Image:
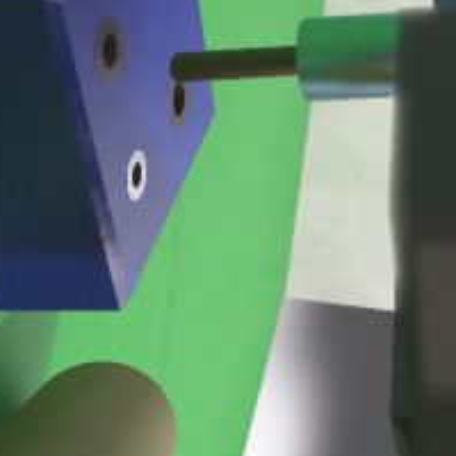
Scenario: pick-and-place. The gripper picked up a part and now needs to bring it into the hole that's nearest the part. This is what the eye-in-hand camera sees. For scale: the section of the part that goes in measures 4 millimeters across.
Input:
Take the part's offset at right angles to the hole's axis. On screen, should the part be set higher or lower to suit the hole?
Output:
higher

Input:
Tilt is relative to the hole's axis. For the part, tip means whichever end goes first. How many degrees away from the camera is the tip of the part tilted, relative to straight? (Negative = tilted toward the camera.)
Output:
4.9°

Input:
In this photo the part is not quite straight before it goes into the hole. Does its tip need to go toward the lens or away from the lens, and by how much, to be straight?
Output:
Toward the lens, 4.9°

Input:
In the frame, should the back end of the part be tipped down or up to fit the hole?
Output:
down

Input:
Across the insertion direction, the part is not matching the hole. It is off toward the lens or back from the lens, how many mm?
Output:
Toward the lens, 2 mm.
